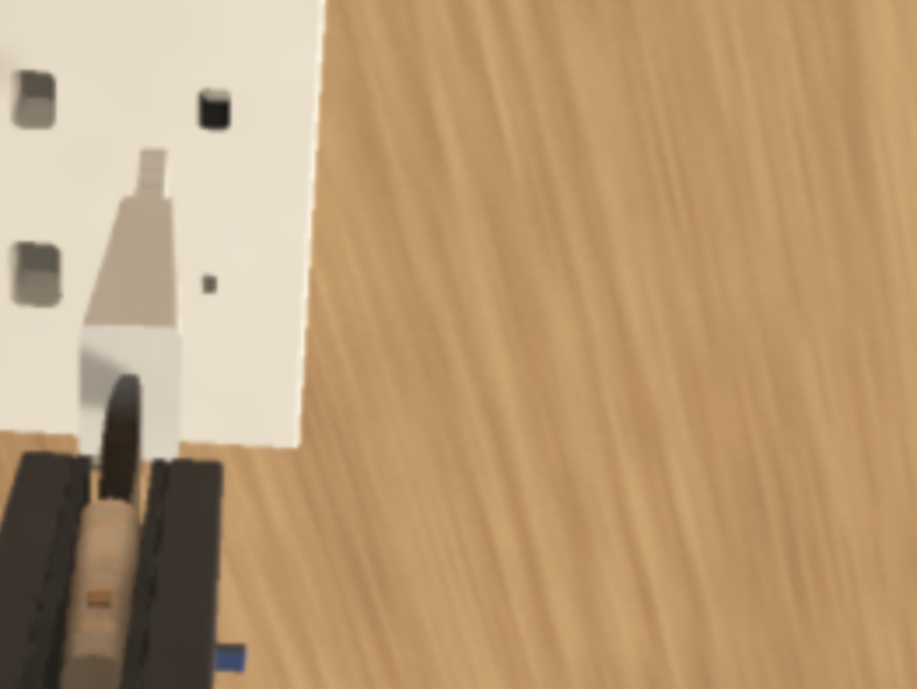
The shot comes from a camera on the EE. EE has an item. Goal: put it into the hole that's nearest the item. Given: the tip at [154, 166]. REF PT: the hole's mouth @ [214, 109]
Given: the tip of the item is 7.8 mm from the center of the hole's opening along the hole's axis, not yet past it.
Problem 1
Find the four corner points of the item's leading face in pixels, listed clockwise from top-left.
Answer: [140, 146], [169, 147], [168, 186], [139, 185]

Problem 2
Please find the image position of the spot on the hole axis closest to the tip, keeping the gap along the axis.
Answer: [209, 148]

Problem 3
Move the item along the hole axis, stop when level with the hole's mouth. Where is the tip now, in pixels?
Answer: [161, 127]

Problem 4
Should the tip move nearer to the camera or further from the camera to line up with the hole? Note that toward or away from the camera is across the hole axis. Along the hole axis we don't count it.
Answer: Nearer

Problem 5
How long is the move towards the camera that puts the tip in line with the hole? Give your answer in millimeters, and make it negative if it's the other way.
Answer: 2.7

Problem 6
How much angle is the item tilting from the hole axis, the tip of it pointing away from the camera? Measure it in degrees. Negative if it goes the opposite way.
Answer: 2

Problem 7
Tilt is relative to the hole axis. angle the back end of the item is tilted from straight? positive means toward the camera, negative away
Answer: +2°

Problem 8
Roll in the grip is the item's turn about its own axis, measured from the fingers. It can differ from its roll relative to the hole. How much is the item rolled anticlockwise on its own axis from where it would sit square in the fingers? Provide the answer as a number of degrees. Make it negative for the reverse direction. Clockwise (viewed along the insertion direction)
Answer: 0

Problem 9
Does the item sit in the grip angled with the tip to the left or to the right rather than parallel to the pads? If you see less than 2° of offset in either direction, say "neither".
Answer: neither

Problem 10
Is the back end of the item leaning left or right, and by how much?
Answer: Right, 2°

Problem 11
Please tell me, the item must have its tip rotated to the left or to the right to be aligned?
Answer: To the right.

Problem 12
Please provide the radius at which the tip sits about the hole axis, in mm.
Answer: 5.5

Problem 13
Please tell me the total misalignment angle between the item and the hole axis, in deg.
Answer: 3
